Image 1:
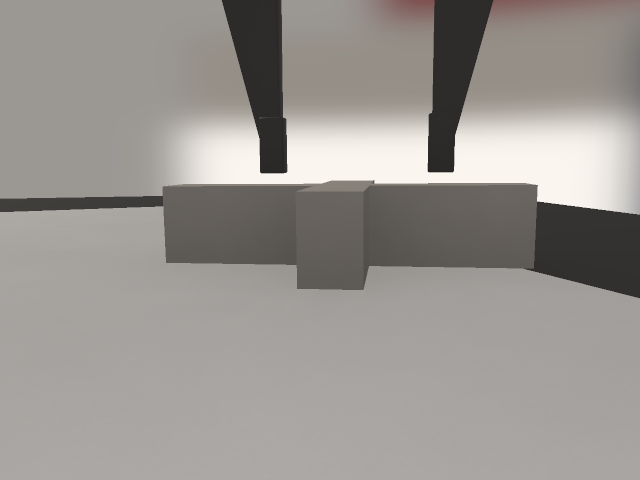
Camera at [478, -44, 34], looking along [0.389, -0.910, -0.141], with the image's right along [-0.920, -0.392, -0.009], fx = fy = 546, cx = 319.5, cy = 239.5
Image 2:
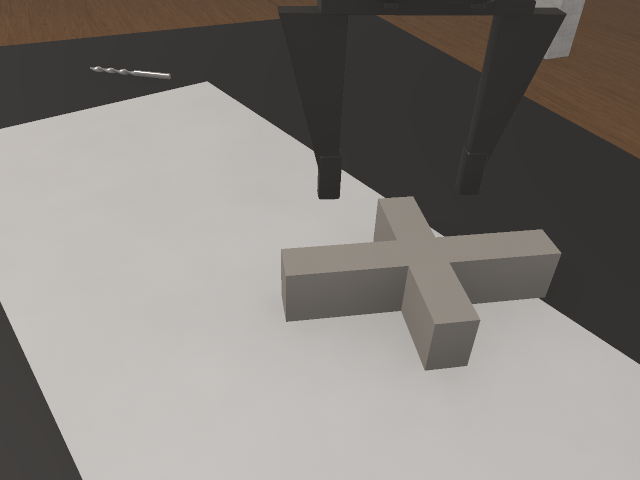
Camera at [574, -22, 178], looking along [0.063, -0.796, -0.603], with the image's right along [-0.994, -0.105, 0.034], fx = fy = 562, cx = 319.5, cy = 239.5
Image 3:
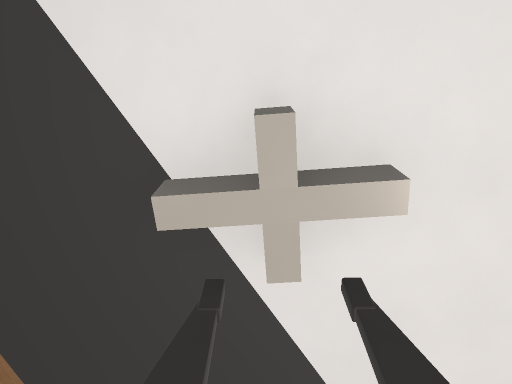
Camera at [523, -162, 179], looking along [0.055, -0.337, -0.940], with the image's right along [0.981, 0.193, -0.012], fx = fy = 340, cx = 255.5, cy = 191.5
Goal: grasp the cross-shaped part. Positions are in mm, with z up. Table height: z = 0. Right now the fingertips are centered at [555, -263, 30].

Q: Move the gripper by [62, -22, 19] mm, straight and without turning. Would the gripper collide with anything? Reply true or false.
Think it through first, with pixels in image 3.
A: Path of the gripper's tip: [282, 284] to [396, 365]
Height above the table: 30 mm to 49 mm
Nothing is in the way.
Answer: false

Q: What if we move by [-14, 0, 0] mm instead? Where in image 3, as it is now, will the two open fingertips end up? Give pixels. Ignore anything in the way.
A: [198, 280] and [314, 279]

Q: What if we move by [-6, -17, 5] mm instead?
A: [207, 315] and [323, 314]
